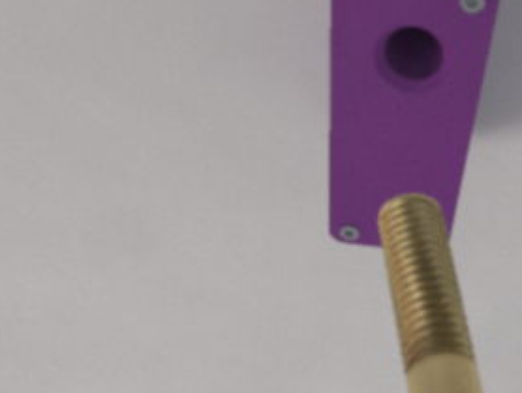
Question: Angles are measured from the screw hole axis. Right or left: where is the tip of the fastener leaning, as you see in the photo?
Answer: left
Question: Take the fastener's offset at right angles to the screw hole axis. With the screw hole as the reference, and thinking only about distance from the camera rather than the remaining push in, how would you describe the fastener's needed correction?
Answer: Closer to the camera
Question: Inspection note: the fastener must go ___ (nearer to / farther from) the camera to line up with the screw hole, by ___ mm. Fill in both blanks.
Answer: Nearer to, 2.2 mm
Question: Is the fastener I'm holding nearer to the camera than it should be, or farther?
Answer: It's farther than it should be.
